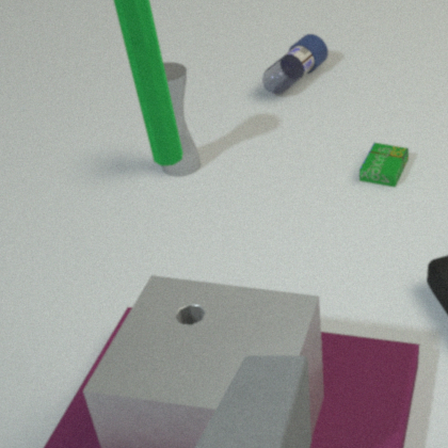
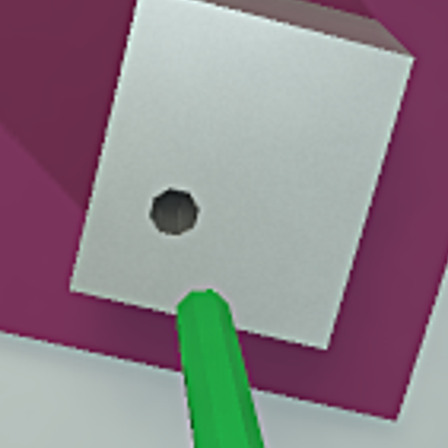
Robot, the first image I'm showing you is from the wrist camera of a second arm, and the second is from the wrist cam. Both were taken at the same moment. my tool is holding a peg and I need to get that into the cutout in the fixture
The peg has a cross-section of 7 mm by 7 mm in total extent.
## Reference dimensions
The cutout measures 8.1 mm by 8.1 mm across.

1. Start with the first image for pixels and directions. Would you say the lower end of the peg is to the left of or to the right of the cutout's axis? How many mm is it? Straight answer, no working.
Right, 1.7 mm
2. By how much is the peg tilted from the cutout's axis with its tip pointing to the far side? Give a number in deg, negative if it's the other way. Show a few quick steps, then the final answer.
Tip at [168, 157]
30 mm back along its center line: [144, 55]
If it were straight, that would be at [149, 51]
The difference has a component of 3.2 px to the near side
At about 1.93 px/mm, that's 3.2 / 1.93 = 1.7 mm
Its back end leans asin(1.7 / 30) = 3° that way, so its tip points to the far side
=> 3
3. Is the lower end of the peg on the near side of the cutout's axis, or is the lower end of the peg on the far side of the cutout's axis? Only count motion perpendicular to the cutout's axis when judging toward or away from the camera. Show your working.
The first image: tip at [168, 157], cutout at [190, 314]
The second image: tip at [202, 314], cutout at [174, 212]
Let g be the gap along the axis, d the offset away from the first image's camera, and s the offset to the right in the first image
s ≈ 1.7 mm
In the first image it looks 40.7 mm out along the axis: 0.72 g + 0.69 d = 40.7
In the second image it looks 4.3 mm across the axis (right is positive): -0.96 d - 0.27 s = 4.3
Solving: g = 61.3 mm, d = -5.0 mm
=> Near side
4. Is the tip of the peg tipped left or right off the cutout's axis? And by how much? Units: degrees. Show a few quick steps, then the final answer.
Tip at [168, 157]
30 mm back along its center line: [144, 55]
If it were straight, that would be at [149, 51]
The difference has a component of 5.7 px left
At about 4.45 px/mm, that's 5.7 / 4.45 = 1.3 mm
Its back end leans asin(1.3 / 30) = 2° that way, so its tip points right
=> Right, 2 degrees
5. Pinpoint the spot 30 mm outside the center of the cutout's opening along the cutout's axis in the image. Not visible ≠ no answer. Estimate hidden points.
[176, 239]
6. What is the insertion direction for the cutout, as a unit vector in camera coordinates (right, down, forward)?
[-0.04, 0.80, 0.60]
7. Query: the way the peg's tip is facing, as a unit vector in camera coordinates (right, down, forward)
[-0.01, 0.75, 0.66]
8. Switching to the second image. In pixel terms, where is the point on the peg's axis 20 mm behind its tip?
[214, 375]
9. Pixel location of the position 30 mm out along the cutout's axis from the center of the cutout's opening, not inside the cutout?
[172, 263]
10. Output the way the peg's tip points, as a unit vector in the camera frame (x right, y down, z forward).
[-0.12, -0.34, 0.93]
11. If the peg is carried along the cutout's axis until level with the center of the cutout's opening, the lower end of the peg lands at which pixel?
[199, 197]
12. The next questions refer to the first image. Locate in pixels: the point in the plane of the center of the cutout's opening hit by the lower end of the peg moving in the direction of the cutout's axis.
[198, 324]
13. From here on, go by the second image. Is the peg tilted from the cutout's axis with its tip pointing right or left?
Left
